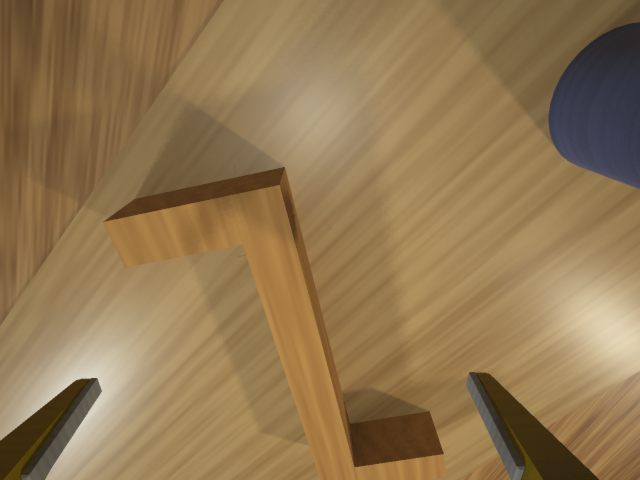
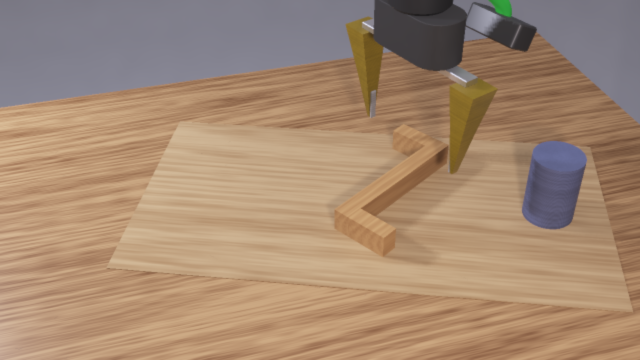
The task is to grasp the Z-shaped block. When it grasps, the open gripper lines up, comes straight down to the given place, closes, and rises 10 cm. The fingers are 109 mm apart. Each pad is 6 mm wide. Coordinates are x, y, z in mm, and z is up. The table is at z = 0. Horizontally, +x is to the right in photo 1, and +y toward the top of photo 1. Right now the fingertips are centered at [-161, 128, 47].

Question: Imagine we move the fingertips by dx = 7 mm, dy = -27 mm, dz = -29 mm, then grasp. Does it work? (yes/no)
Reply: yes
